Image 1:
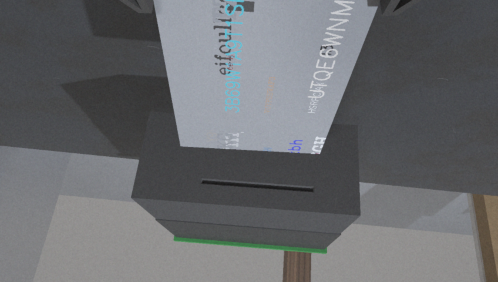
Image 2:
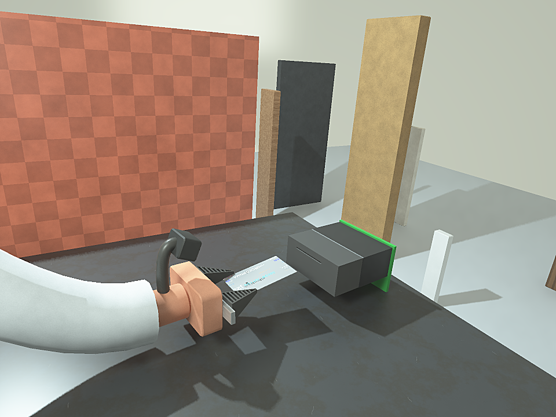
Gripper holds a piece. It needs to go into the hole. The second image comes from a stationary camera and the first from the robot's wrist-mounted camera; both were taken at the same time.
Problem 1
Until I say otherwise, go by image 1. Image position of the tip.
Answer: (250, 149)

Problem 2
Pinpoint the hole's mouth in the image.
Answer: (257, 185)

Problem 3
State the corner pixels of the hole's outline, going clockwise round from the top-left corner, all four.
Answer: (204, 179), (311, 187), (311, 190), (203, 182)

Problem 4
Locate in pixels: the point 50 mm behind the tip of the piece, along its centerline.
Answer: (260, 51)

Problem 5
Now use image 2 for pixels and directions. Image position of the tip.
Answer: (286, 263)

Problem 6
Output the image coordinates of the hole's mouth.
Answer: (308, 255)

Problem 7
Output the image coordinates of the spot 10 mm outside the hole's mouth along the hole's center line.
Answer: (303, 256)

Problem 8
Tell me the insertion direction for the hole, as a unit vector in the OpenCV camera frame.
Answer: [0.81, -0.16, 0.57]

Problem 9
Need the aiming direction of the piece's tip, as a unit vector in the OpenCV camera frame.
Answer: [0.84, -0.31, 0.45]

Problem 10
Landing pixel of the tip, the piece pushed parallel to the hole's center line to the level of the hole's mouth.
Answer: (309, 256)

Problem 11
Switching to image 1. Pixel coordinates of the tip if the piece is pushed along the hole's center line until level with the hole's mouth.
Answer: (252, 182)

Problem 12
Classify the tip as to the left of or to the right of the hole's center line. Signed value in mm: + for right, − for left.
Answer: -2.3

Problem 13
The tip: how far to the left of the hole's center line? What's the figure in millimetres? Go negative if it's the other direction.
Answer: 2.3

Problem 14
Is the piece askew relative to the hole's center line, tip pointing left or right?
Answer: left

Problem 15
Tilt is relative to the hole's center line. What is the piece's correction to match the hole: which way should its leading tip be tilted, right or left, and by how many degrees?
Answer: Right, 5 degrees

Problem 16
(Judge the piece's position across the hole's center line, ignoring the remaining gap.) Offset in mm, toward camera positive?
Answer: -1.5 mm

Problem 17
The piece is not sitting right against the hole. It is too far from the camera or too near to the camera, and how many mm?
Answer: Too far from the camera, by 1.5 mm.

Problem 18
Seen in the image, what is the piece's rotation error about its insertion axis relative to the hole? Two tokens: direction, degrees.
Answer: anticlockwise 3

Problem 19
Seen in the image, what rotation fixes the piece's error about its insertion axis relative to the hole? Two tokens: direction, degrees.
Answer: clockwise 3

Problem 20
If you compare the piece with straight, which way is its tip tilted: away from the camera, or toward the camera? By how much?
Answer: Toward the camera, 10 degrees

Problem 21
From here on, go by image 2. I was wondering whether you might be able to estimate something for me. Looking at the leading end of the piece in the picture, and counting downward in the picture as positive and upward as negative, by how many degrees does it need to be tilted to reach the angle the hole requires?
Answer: +6°

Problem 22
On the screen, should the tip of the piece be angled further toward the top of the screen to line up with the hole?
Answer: No
